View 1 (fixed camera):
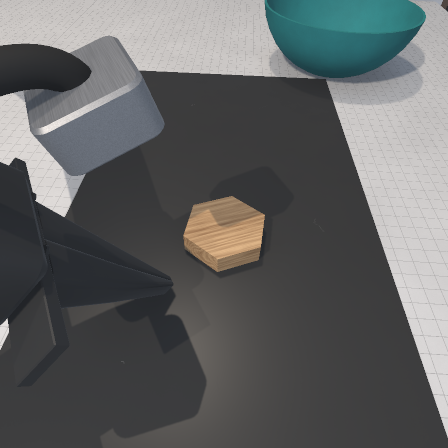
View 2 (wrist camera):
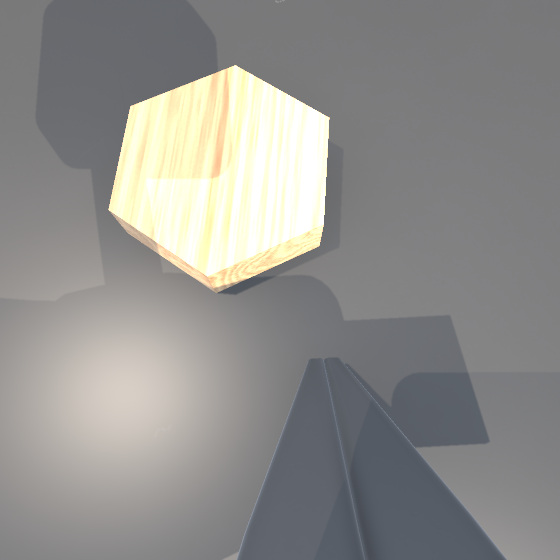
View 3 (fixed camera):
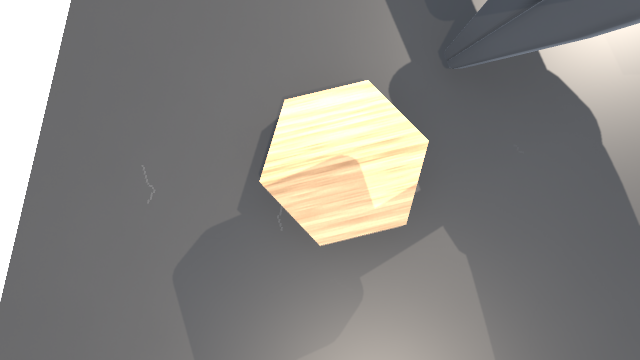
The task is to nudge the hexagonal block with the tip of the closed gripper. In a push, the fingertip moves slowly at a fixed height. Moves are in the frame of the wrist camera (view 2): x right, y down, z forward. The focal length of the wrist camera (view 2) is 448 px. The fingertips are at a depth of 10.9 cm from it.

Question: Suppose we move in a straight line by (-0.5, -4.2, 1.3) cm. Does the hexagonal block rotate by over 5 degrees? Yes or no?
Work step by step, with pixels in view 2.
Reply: The push goes from (323, 371) to (301, 208).
In view 2, it goes mostly up.
The center of mass is at (225, 176). Projected to the push's height, it's at (227, 181).
The push's line passes right of the center of mass.
Pushing up, right of the center of mass, turns it counterclockwise.
Answer: Yes

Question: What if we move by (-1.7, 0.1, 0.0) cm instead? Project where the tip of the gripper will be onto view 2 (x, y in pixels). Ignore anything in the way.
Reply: (253, 376)
